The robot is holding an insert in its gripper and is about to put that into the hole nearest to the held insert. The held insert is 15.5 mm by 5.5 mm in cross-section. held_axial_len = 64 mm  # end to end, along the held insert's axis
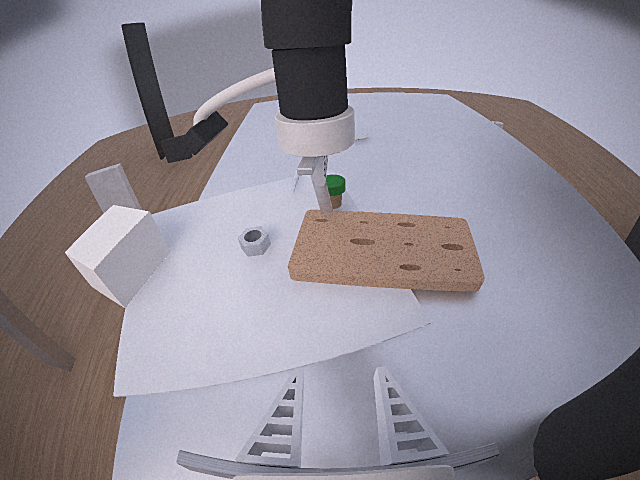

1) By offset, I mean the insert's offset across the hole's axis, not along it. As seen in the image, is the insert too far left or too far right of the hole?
Too far right
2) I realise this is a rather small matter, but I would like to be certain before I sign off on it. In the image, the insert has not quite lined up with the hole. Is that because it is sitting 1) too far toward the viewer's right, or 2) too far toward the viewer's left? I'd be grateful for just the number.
1
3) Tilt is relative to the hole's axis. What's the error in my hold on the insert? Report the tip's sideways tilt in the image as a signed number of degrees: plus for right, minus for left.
9°
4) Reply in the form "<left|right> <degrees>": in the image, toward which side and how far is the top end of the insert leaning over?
left 9
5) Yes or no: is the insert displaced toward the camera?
No
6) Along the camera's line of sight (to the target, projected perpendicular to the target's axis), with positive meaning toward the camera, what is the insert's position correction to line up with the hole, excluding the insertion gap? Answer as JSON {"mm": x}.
{"mm": 3.9}
